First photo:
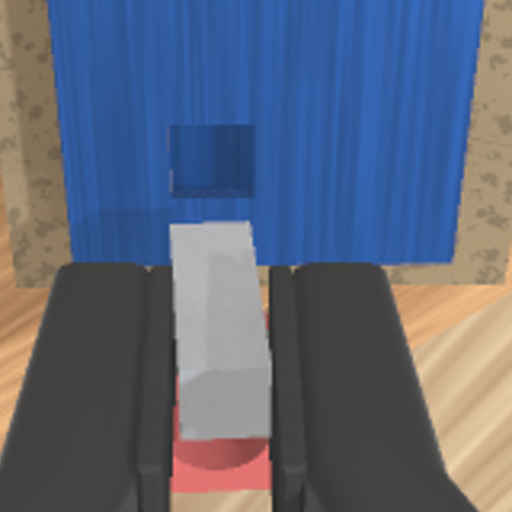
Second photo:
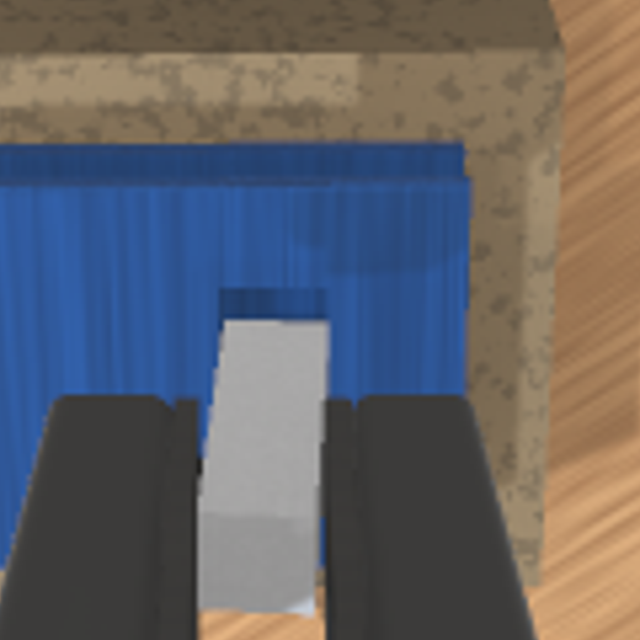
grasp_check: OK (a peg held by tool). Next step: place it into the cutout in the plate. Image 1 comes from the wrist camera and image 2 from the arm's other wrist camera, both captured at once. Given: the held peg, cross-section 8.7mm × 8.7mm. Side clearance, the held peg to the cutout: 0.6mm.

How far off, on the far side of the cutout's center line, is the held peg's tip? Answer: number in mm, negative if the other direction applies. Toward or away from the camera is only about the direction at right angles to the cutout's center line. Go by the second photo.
-5.0
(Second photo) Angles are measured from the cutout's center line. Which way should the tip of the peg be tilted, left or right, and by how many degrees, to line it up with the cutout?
Left, 3.8 degrees
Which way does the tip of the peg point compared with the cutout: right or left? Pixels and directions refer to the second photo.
Right
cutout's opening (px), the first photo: [211, 162]
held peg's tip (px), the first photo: [210, 255]
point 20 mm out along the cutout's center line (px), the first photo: [210, 261]
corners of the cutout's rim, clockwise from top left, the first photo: [167, 125], [254, 124], [254, 197], [170, 198]
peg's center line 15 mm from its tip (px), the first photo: [218, 340]
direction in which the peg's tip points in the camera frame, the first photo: [-0.07, -0.57, 0.82]
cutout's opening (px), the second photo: [274, 335]
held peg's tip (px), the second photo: [276, 365]
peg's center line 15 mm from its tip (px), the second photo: [264, 479]
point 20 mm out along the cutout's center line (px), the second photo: [275, 476]
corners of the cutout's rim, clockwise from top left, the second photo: [218, 289], [329, 288], [328, 382], [219, 382]
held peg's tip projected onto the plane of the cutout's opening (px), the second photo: [275, 288]
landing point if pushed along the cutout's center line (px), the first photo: [210, 198]
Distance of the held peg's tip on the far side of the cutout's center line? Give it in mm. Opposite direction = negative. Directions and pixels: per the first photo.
5.0
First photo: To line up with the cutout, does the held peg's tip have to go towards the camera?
yes
